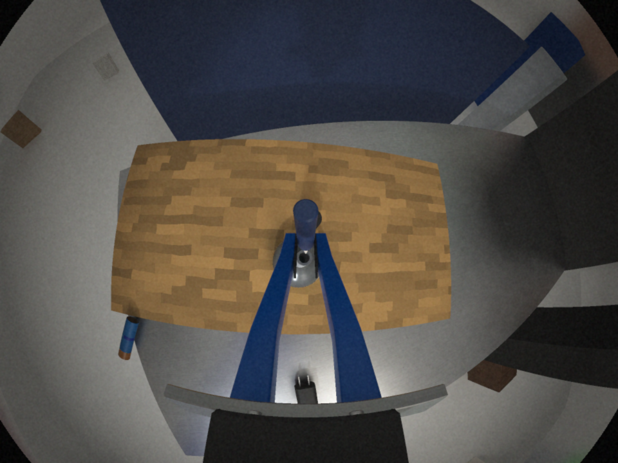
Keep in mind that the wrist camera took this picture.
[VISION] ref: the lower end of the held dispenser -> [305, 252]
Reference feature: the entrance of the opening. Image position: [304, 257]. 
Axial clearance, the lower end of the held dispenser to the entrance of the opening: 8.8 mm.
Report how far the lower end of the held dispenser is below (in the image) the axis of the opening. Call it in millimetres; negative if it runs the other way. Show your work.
Leading end at [305, 252], opening at [304, 257]
Gap along the axis ≈ 8.8 mm
Pushed straight in, it lands at [304, 253]
Its miss has a component of 3.9 px up in the image
Scale that way ≈ 1.0 px/mm
Offset = 3.9 / 1.0 = 3.9 mm
=> -3.9

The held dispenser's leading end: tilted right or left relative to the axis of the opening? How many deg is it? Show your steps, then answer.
Leading end at [305, 252]
50 mm back along its center line: [305, 239]
If it were straight, that would be at [314, 245]
The difference has a component of 8.2 px left
At about 1.34 px/mm, that's 8.2 / 1.34 = 6.1 mm
Its rear end leans asin(6.1 / 50) = 7° that way, so its leading end points right
=> 7° right

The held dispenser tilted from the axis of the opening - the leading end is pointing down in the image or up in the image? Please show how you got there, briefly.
Leading end at [305, 252]
50 mm back along its center line: [305, 239]
If it were straight, that would be at [314, 245]
The difference has a component of 5.6 px up in the image
At about 1.33 px/mm, that's 5.6 / 1.33 = 4.2 mm
Its rear end leans asin(4.2 / 50) = 5° that way, so its leading end points down in the image
=> Down

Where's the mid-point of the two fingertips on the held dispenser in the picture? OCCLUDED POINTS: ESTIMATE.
[305, 238]

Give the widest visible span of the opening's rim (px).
11

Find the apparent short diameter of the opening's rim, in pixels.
11

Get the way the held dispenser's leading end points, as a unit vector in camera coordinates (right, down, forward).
[0.00, 0.28, 0.96]

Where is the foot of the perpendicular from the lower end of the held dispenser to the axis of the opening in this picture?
[305, 256]
